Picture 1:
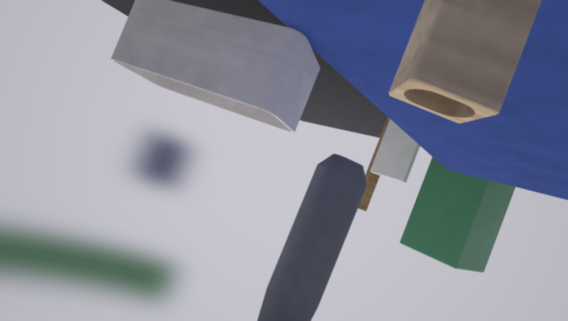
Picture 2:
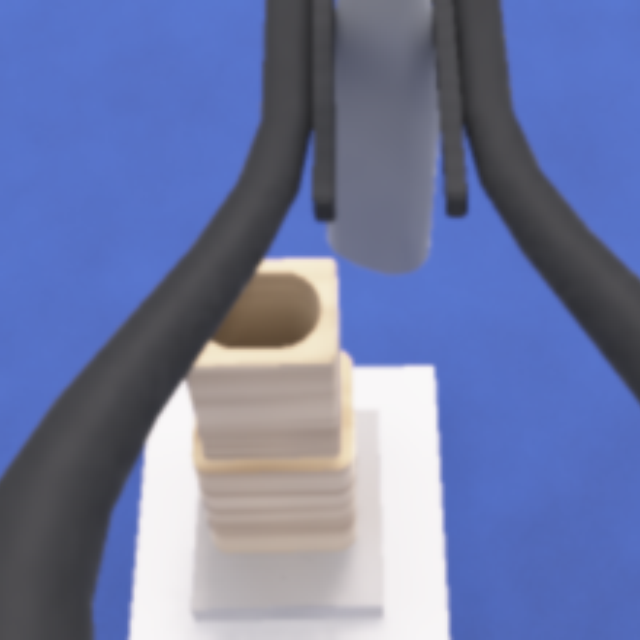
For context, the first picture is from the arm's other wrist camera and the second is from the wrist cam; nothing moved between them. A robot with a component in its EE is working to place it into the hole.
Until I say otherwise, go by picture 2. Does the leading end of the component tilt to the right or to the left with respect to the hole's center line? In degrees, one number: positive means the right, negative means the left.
-1

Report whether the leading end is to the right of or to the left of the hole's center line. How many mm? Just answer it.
right, 17.2 mm

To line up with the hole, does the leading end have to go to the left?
yes

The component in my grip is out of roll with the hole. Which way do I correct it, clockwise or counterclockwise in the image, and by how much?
Counterclockwise, by 20°.

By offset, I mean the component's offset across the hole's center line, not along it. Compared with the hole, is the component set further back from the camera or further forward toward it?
Further forward

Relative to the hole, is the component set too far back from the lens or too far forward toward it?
Too far forward toward the lens, 5.3 mm.
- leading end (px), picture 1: [348, 160]
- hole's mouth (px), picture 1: [438, 103]
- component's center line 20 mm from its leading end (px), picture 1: [317, 235]
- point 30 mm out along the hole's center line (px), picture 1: [397, 210]
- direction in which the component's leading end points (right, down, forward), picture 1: [0.38, -0.92, 0.03]
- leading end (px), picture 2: [377, 255]
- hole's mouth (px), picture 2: [259, 309]
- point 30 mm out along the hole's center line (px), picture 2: [245, 204]
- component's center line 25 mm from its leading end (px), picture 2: [380, 153]
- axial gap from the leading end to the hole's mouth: 22.9 mm
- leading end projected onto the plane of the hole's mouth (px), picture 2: [377, 332]
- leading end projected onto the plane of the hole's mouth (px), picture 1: [381, 74]
